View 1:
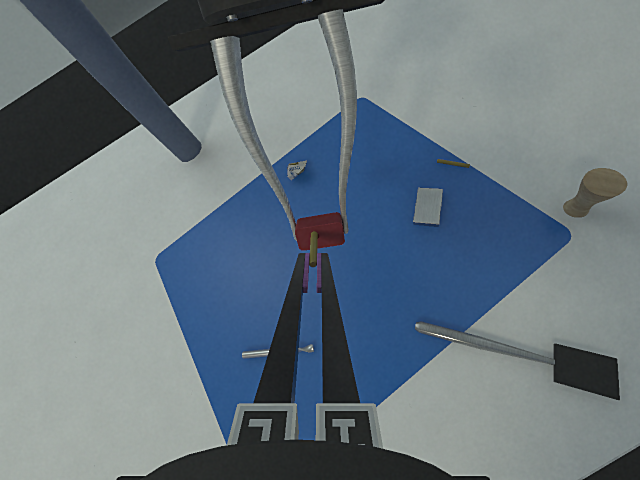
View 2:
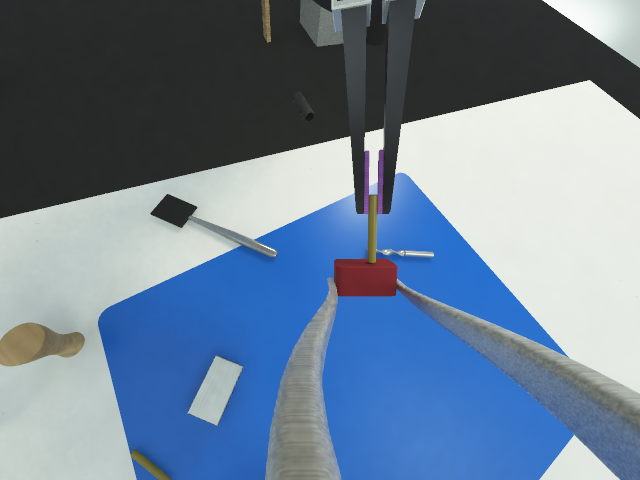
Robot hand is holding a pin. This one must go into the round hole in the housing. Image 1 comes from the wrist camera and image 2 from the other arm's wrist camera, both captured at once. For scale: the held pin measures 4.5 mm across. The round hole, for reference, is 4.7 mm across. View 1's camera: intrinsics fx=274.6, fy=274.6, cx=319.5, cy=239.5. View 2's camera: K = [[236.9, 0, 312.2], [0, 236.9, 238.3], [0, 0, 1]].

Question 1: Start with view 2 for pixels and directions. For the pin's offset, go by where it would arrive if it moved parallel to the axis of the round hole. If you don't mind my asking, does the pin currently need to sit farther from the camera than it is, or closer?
farther
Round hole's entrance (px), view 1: (316, 236)
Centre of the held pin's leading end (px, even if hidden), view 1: (314, 234)
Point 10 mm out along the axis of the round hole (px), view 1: (315, 244)
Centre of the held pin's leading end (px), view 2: (371, 262)
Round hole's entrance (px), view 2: (369, 262)
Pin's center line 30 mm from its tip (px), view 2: (372, 206)
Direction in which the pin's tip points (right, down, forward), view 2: [0.02, 0.98, 0.18]
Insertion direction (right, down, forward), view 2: [0.01, 0.99, 0.15]
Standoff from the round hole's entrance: 0.8 mm
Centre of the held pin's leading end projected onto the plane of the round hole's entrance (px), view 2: (371, 264)
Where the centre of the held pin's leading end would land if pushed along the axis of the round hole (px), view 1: (314, 233)
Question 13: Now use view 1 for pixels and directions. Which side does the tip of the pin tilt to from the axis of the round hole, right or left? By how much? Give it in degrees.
0 degrees
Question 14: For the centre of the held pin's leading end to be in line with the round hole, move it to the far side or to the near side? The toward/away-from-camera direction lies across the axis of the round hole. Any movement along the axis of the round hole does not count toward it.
Far side
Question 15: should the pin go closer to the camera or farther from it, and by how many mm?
farther from the camera, 2.0 mm
